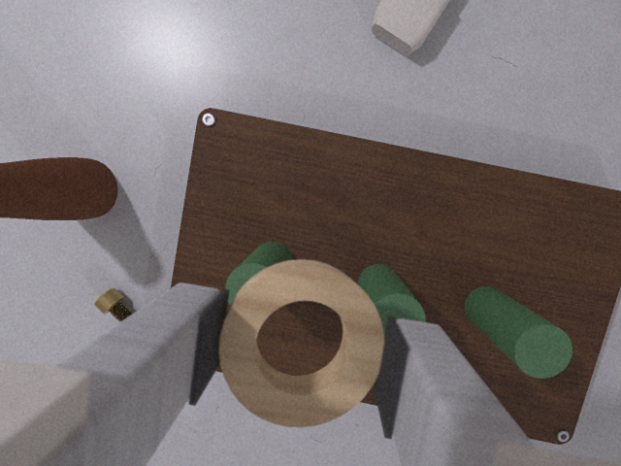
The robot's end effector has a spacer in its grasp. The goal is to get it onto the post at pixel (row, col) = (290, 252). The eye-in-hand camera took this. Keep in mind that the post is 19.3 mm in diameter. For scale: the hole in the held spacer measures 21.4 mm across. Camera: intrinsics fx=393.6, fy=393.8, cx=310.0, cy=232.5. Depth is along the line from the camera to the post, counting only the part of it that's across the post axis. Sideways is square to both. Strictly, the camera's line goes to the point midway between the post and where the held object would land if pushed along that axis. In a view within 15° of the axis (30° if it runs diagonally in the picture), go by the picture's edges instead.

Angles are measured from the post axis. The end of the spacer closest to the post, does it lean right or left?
It leans left.

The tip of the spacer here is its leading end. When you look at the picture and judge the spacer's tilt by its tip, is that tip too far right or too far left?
The tip is too far left.

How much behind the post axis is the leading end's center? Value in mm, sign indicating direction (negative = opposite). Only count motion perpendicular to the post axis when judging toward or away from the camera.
-8.0

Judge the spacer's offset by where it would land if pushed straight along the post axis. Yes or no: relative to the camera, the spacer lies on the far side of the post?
No

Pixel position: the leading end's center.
(300, 333)

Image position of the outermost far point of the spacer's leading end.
(271, 401)

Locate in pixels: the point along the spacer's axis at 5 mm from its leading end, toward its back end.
(301, 340)

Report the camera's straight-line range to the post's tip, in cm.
13.9 cm

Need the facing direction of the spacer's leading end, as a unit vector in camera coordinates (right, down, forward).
[-0.11, -0.08, 0.99]

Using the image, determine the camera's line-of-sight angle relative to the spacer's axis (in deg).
20°
